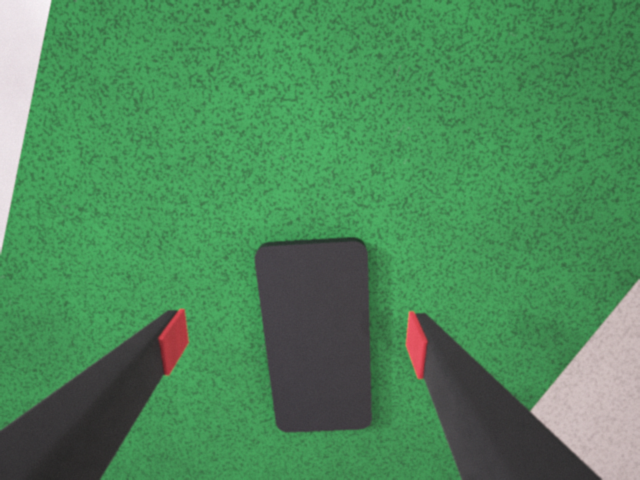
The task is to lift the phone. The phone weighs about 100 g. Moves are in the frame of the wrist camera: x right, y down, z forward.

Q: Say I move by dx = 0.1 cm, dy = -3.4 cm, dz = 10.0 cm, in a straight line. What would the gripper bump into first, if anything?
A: Nothing

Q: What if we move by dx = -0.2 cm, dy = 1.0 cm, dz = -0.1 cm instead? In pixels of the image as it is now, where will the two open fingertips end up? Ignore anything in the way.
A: (180, 351) and (402, 354)

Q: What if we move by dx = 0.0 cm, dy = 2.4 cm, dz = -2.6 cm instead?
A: (158, 415) and (426, 419)

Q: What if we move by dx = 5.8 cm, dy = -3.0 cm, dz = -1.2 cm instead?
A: (332, 250) and (573, 253)

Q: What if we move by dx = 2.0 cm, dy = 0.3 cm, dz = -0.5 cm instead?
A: (234, 337) and (463, 340)

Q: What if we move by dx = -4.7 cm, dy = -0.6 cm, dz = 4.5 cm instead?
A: (128, 293) and (296, 295)

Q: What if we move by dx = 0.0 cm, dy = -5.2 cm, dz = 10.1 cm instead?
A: (241, 213) and (371, 214)

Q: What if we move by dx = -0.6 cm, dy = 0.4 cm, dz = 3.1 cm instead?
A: (198, 319) and (379, 321)

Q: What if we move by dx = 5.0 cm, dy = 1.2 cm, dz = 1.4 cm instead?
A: (313, 346) and (514, 348)
